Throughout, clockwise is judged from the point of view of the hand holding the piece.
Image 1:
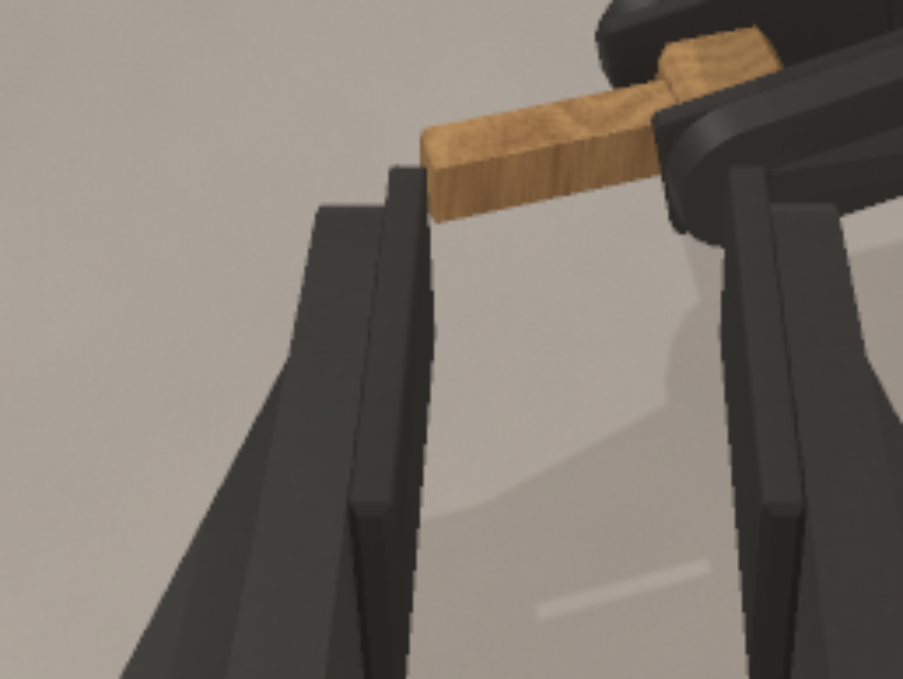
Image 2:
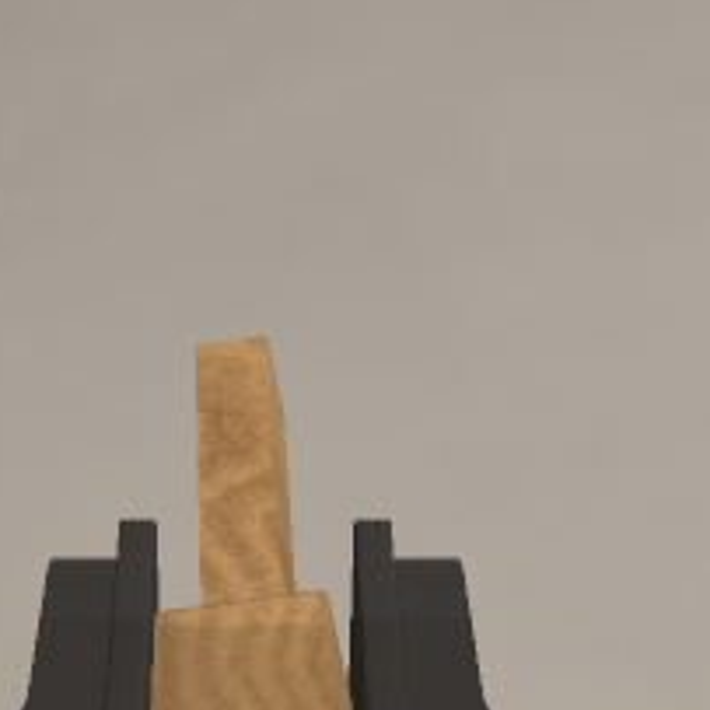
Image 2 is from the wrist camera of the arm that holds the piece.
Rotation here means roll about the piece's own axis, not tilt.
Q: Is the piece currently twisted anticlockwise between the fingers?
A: Yes
